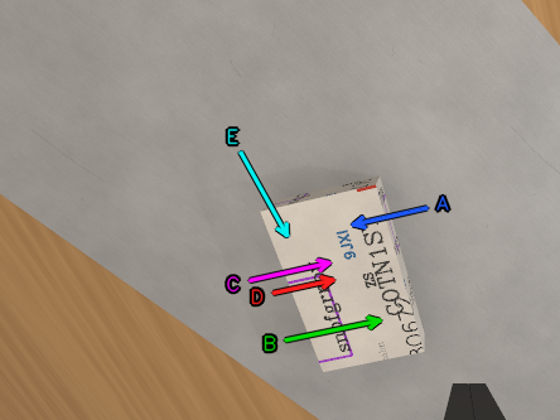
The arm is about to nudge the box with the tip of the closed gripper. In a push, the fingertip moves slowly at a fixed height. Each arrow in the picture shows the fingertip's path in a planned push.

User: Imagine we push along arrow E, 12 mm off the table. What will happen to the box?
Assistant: It slides, and turns counterclockwise by about 10° (seen from above).
